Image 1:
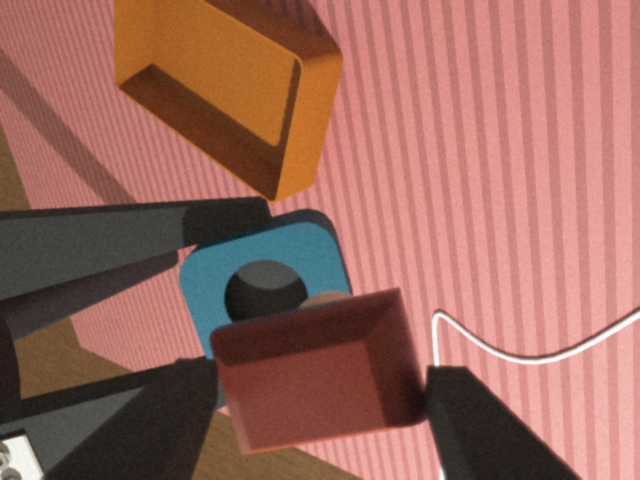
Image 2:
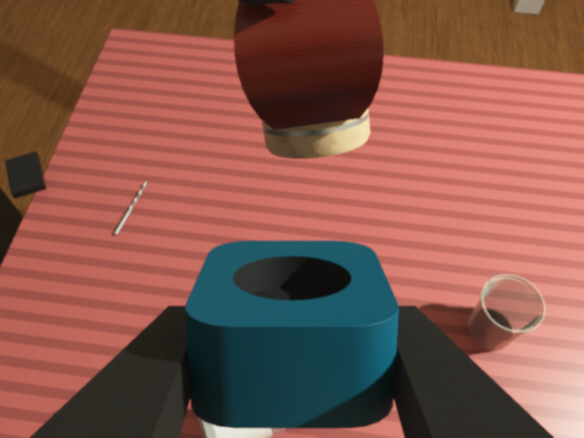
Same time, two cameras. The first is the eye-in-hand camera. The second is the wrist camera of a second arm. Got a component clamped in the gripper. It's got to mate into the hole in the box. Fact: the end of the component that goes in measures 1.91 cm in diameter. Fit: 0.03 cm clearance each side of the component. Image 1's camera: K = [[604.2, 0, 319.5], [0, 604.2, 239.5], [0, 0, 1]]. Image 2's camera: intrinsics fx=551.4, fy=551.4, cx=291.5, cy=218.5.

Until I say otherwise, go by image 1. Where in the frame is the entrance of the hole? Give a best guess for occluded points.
(266, 300)

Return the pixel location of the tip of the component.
(336, 336)

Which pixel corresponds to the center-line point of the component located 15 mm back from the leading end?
(322, 363)

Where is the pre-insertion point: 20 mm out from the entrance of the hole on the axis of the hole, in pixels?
(256, 334)

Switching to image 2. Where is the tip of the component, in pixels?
(317, 142)

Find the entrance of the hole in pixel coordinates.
(292, 276)

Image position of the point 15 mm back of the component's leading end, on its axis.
(308, 58)

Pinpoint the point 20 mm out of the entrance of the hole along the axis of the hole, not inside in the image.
(292, 156)

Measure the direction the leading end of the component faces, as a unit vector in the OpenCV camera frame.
[0.13, 0.91, 0.40]

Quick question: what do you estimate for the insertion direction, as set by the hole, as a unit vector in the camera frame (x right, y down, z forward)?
[0.00, 0.96, 0.27]

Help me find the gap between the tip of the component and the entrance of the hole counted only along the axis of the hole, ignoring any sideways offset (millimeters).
20 mm

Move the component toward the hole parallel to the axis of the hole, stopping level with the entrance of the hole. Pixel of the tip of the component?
(316, 246)

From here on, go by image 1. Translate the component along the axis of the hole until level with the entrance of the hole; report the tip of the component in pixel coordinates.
(335, 302)

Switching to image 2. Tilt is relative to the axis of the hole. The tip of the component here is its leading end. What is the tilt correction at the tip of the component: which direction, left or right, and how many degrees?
Left, 7.4°

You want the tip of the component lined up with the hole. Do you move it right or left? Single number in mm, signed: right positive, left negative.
-4

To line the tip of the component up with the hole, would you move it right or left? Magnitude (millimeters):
Left, 4 mm

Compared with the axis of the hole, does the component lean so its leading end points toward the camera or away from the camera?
Away

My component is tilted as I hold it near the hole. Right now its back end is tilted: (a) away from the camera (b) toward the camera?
b

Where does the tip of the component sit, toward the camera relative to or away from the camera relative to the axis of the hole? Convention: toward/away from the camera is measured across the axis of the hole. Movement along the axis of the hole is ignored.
Away
